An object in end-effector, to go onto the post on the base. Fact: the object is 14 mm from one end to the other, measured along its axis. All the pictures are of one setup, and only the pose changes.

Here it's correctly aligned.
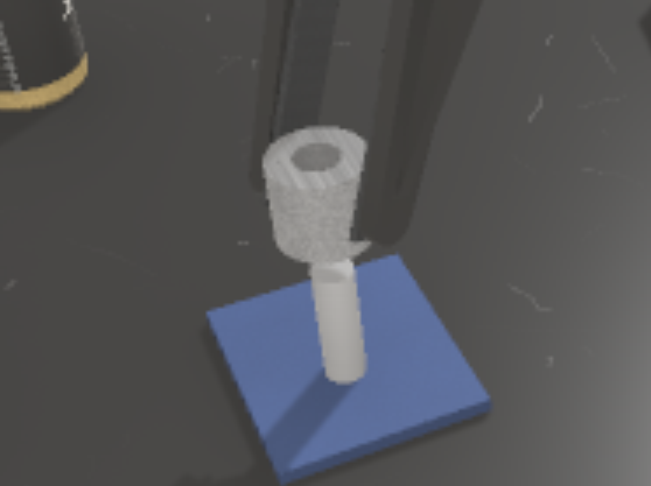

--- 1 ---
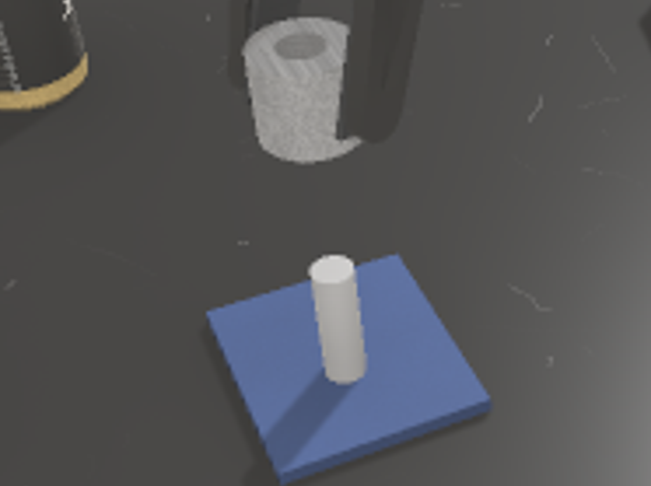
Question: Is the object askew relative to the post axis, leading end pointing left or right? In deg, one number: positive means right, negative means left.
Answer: 0

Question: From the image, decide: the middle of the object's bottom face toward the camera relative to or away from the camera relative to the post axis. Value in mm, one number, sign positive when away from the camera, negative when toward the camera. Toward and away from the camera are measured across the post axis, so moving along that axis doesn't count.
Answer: 0.0

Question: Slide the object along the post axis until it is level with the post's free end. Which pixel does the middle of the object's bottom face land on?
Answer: (332, 269)

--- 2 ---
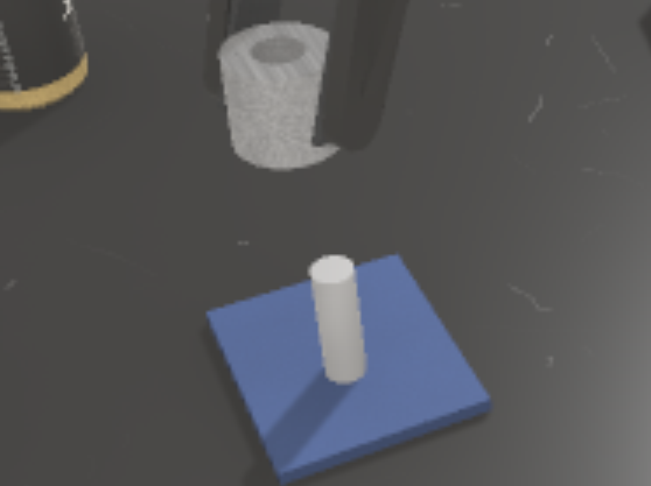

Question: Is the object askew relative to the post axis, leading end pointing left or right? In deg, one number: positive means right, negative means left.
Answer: -1

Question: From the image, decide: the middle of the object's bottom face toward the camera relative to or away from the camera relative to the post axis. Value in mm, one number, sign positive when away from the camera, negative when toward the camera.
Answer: -3.6

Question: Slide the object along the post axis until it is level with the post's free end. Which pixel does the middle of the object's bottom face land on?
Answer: (311, 287)

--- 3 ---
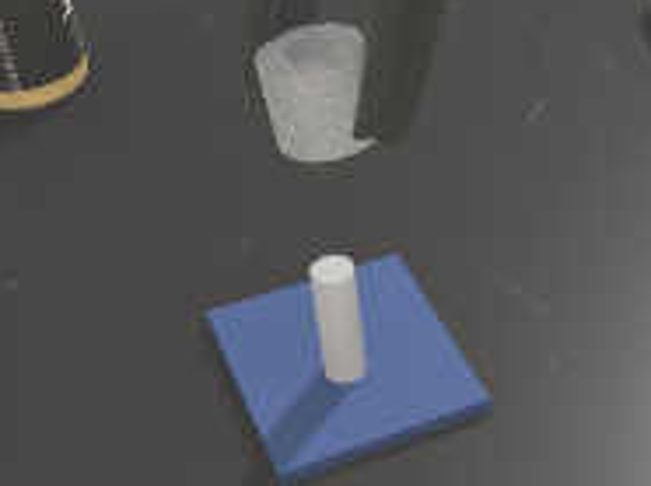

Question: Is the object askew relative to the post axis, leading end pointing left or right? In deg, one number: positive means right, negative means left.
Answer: 6

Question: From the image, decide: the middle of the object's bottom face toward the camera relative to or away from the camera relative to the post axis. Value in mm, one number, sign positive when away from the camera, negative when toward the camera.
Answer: 2.8

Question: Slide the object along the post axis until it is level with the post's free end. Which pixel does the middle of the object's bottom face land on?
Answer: (347, 256)

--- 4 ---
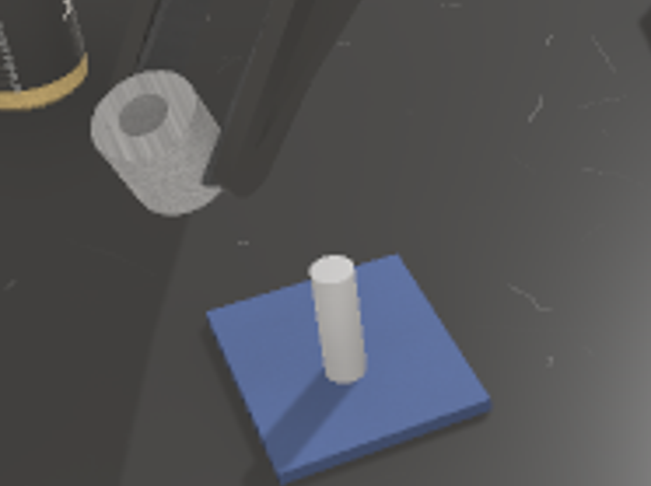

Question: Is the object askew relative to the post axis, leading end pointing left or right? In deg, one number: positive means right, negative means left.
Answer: 15

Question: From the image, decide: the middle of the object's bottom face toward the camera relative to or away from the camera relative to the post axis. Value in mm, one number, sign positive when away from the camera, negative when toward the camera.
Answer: 6.8

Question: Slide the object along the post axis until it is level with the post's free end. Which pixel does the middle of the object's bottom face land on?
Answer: (205, 263)
